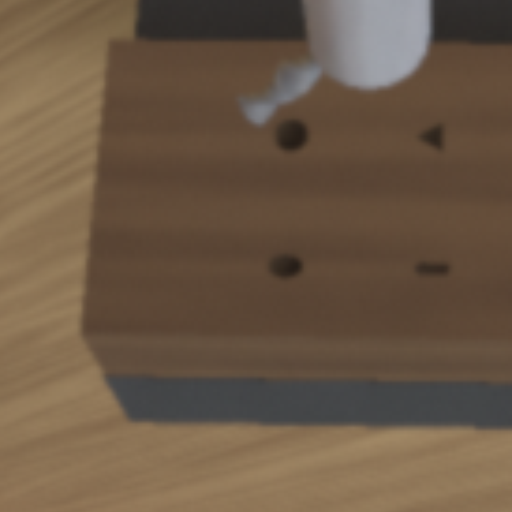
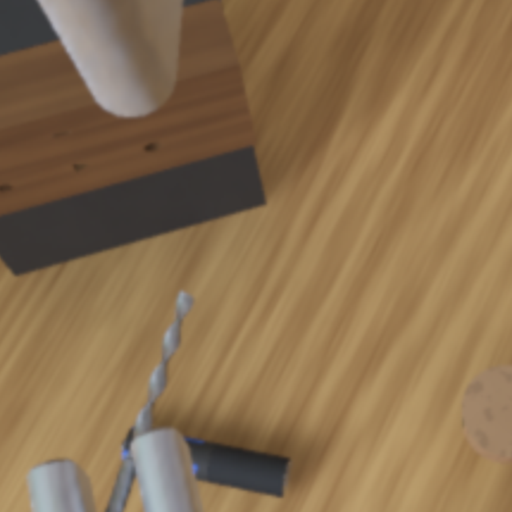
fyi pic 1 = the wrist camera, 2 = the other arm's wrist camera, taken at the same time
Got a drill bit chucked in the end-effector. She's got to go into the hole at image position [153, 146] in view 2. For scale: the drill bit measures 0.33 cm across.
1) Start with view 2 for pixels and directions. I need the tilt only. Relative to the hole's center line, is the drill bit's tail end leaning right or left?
Left
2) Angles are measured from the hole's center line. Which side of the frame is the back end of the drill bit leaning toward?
Left
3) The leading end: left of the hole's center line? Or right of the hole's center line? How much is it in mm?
Left, 0.8 mm
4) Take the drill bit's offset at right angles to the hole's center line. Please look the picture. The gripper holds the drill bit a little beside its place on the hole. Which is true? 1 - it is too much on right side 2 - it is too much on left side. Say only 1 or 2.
2
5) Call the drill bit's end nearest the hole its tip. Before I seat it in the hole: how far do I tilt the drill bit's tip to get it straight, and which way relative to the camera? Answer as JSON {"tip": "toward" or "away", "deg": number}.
{"tip": "away", "deg": 1.7}
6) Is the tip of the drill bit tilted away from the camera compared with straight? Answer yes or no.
no
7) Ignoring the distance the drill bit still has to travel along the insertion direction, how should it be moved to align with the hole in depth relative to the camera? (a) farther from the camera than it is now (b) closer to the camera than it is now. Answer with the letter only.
a
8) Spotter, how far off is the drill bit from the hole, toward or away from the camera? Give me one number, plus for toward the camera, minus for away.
+16.6 mm
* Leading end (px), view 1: (250, 110)
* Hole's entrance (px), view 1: (291, 135)
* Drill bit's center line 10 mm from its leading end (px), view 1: (301, 70)
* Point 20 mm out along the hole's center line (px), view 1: (279, 59)
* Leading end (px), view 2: (187, 295)
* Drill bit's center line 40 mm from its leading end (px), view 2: (119, 496)
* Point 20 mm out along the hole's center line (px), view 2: (173, 225)
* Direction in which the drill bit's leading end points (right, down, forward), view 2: [0.25, -0.87, 0.43]
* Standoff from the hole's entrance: 42.9 mm
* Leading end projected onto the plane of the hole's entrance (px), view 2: (140, 112)
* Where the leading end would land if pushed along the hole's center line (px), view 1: (283, 266)
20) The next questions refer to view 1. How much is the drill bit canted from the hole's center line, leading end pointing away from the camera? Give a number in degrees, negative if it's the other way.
7.6
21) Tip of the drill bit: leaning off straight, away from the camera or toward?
Away
